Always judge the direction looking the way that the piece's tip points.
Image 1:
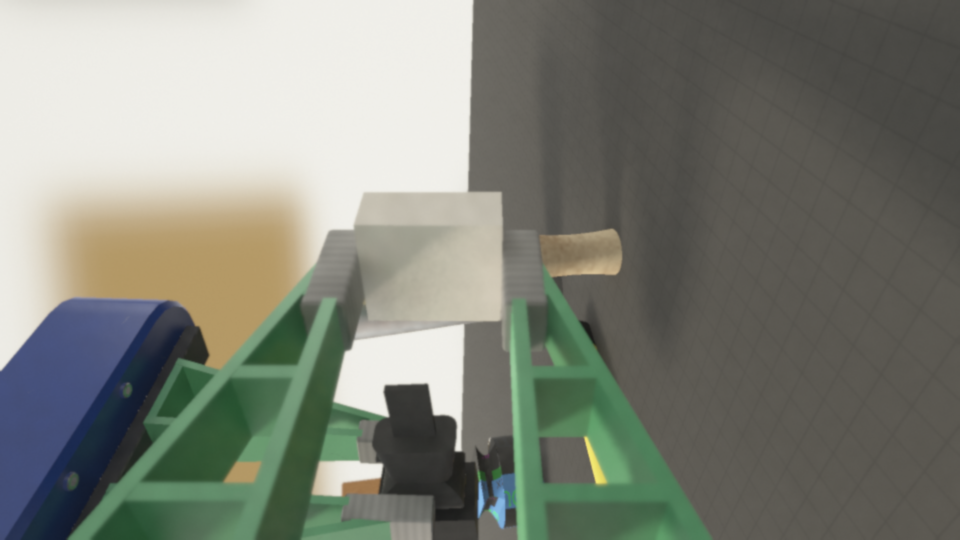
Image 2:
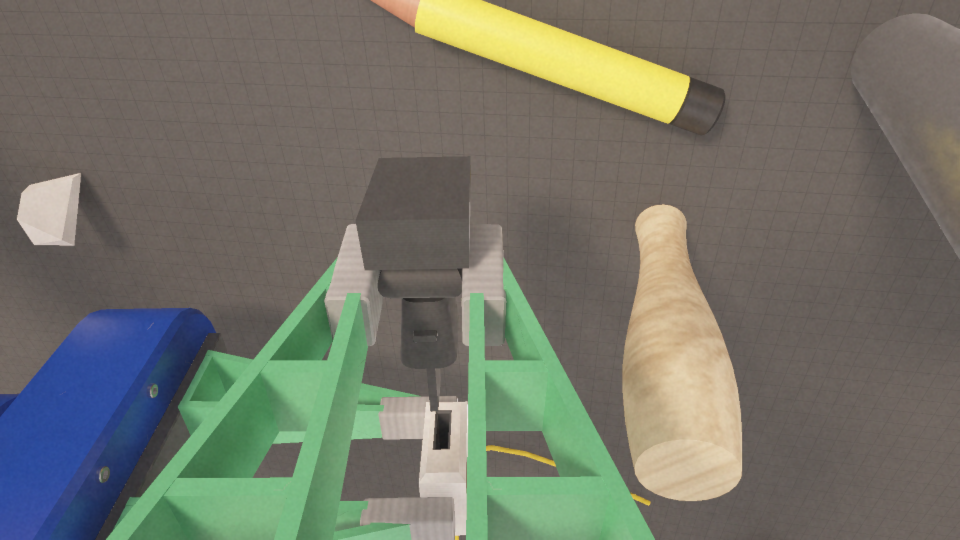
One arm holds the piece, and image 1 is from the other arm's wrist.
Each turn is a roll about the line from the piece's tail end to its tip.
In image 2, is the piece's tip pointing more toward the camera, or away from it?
away

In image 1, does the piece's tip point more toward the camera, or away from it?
toward

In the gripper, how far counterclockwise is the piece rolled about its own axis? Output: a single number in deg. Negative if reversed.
0
